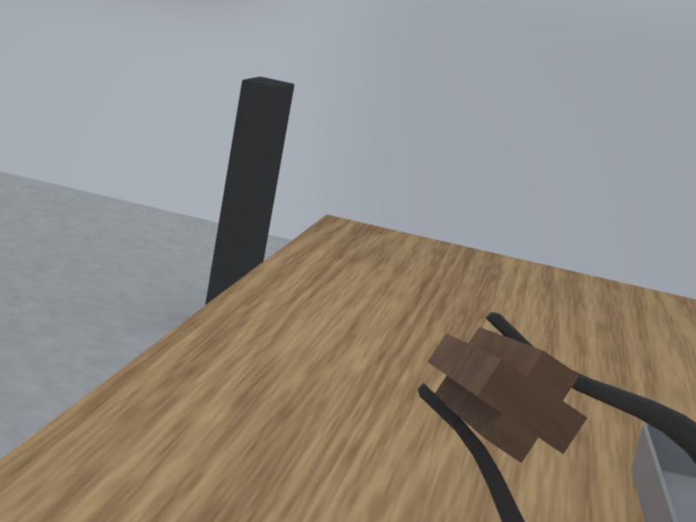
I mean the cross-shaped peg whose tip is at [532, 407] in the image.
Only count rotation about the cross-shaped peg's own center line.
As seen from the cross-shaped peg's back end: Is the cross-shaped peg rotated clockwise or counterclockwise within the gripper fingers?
Clockwise
